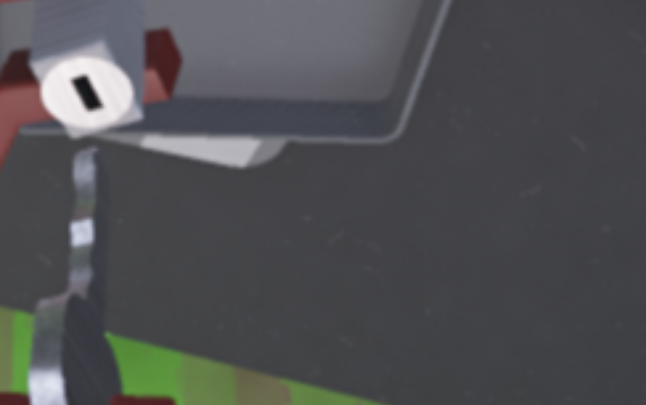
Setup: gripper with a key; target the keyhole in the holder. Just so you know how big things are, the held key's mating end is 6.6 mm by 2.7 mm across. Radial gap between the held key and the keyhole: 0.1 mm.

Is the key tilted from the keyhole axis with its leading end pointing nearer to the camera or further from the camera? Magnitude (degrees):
0 degrees
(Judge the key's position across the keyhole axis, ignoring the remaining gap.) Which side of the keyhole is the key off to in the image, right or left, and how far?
Right, 1 mm
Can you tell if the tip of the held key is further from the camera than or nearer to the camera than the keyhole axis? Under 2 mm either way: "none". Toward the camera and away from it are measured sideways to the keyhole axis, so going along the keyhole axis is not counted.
none
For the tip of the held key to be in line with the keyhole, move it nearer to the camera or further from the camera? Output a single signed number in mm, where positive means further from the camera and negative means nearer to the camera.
1
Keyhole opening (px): x=87, y=93
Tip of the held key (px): x=92, y=154
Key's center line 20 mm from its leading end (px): x=86, y=266
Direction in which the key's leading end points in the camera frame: [0.05, -0.74, 0.67]
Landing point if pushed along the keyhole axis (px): x=96, y=87
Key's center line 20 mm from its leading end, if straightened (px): x=87, y=266
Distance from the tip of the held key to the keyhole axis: 2 mm
